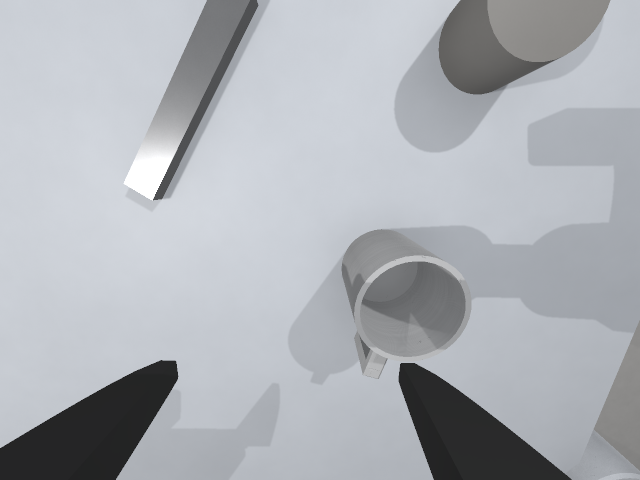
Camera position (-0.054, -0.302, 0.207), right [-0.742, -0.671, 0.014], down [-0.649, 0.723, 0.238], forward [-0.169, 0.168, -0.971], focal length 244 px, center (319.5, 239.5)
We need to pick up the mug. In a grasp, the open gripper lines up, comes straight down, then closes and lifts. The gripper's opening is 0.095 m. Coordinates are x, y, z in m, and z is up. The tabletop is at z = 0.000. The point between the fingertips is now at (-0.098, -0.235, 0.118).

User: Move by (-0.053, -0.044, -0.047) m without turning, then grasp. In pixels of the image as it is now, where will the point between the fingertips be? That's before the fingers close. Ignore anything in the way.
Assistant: (407, 315)

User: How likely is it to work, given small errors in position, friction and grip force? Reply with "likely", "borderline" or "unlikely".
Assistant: likely

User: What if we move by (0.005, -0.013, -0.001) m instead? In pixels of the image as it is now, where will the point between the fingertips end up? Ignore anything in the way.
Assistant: (300, 343)

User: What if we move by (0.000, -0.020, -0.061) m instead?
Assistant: (318, 281)

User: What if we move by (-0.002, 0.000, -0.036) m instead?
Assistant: (298, 324)

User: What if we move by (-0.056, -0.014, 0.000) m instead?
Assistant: (402, 419)
